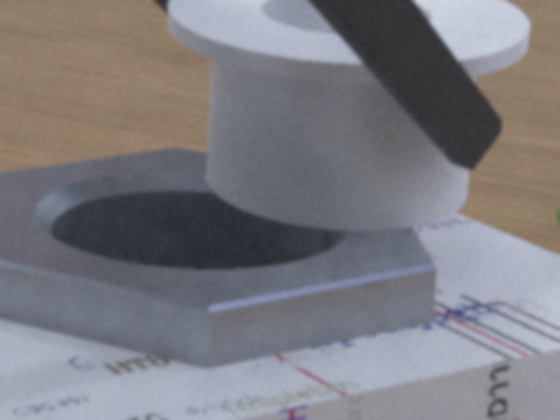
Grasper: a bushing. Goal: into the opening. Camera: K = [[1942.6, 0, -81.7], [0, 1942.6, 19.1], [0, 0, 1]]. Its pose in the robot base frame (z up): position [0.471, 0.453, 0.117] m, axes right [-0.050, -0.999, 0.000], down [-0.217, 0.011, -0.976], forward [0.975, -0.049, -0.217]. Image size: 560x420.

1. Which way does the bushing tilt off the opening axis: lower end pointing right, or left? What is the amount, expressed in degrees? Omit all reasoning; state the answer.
1° left
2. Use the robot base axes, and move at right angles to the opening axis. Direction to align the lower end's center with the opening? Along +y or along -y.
+y
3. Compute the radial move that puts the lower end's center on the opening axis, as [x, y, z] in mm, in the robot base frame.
[-7.9, 17.0, 0.0]
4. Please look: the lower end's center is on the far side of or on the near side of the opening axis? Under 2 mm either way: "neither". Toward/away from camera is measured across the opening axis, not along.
Far side
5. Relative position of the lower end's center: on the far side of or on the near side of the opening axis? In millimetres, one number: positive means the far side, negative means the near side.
11.6
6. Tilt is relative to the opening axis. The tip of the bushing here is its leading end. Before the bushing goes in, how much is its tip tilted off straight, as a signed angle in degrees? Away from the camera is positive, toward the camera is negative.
+4°
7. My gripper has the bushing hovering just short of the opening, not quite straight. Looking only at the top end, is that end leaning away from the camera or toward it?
Toward the camera.
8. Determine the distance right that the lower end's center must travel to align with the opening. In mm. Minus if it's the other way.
-14.7
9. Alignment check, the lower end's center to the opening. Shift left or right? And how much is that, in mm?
14.7 mm left
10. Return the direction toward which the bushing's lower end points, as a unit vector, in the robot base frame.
[0.06, 0.00, -1.00]
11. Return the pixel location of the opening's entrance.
[190, 216]
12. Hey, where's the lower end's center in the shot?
[334, 182]
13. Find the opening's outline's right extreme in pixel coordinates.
[331, 224]
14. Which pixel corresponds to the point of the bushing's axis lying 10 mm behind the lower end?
[340, 93]
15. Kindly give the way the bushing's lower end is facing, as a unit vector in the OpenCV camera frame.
[0.00, 0.96, 0.28]
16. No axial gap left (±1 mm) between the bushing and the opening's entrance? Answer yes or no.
Yes
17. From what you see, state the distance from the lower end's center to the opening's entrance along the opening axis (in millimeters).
1.0
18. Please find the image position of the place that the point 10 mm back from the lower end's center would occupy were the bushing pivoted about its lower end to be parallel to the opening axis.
[339, 91]
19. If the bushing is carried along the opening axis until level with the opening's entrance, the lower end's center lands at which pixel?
[334, 190]
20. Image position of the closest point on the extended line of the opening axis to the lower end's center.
[190, 207]
